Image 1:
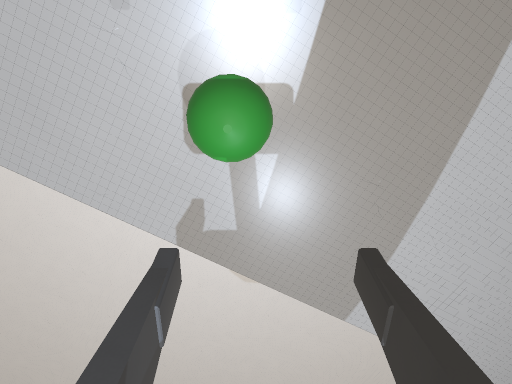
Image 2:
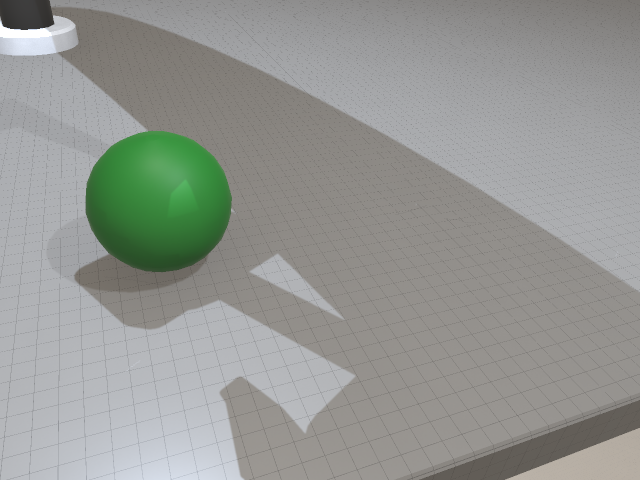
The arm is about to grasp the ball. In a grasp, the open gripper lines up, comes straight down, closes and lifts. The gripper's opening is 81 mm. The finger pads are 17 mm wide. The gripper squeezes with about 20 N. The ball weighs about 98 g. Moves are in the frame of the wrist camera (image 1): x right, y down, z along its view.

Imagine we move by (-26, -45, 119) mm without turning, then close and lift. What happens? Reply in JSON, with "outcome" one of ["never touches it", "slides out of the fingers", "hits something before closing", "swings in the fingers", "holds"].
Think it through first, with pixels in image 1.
Open fingertips: (181, 177) and (280, 178)
Their height above the table: 46 mm
Way in: clear.
Between the pads: nothing. They close 6 mm to the side of it.
Answer: {"outcome": "never touches it"}

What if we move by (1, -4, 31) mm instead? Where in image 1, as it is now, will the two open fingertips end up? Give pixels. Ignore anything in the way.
(195, 246) and (340, 246)

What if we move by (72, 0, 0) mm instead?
(337, 265) and (510, 265)
